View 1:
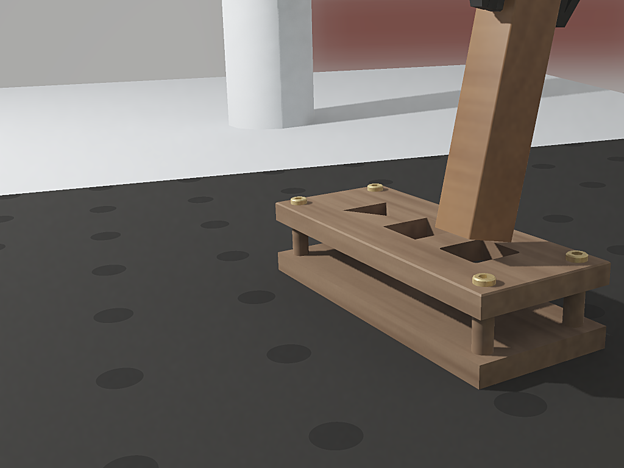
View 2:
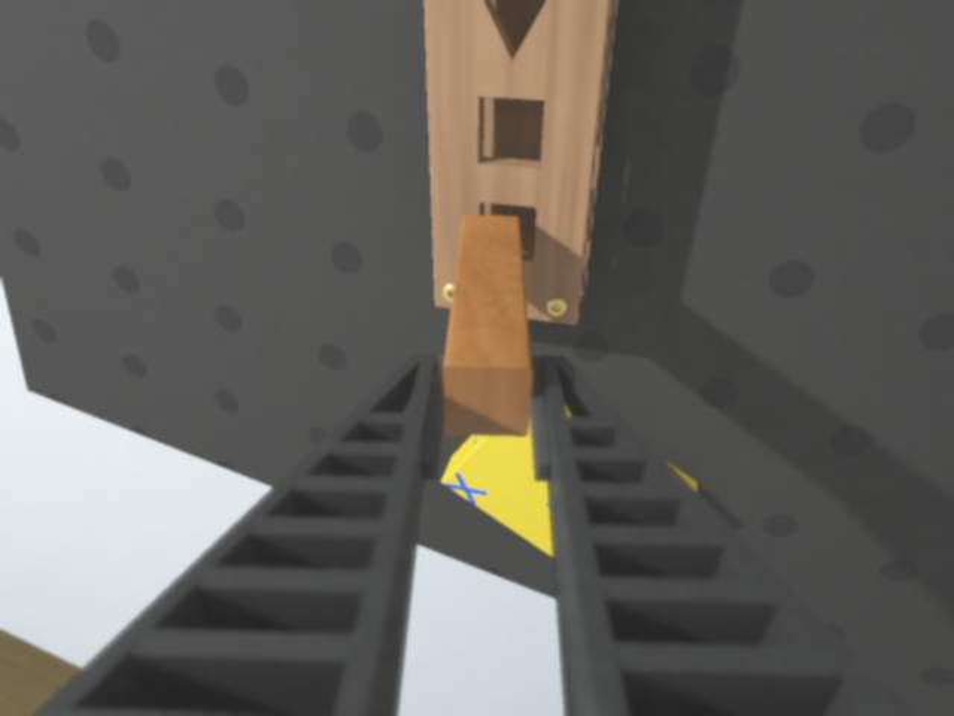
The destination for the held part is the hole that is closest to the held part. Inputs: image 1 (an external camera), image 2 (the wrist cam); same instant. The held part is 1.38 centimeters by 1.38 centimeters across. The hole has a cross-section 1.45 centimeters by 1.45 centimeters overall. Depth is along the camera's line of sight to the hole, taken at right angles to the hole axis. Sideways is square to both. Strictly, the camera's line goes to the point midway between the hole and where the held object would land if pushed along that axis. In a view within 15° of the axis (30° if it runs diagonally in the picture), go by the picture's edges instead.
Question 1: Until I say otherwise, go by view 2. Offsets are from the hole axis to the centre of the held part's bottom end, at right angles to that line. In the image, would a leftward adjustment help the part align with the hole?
No
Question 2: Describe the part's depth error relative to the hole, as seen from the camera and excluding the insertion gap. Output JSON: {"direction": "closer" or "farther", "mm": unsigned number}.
{"direction": "farther", "mm": 2.3}
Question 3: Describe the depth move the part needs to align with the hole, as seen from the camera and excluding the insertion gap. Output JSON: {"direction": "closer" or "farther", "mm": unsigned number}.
{"direction": "closer", "mm": 2.3}
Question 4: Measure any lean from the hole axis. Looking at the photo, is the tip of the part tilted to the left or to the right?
To the left.
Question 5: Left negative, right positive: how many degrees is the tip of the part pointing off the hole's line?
-11°
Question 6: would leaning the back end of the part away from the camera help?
yes
